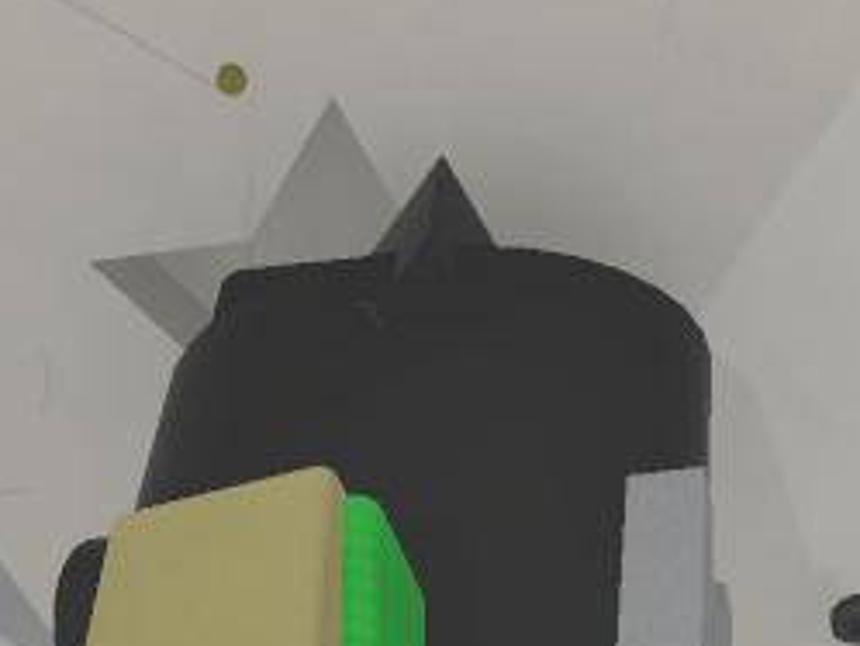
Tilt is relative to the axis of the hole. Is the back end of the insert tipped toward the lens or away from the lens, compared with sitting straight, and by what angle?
Away from the lens, 6.4°

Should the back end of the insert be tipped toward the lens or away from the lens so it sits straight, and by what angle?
Toward the lens, 6.4°

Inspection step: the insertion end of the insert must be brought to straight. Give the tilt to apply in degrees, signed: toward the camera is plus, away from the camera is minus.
-6.4°

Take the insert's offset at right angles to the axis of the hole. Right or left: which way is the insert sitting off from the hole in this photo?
right

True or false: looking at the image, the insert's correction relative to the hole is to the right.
False

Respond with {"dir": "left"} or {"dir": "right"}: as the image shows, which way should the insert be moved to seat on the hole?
{"dir": "left"}

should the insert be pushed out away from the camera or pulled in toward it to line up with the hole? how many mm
pushed out away from the camera, 3.9 mm

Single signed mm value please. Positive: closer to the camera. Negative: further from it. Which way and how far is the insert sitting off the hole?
3.9
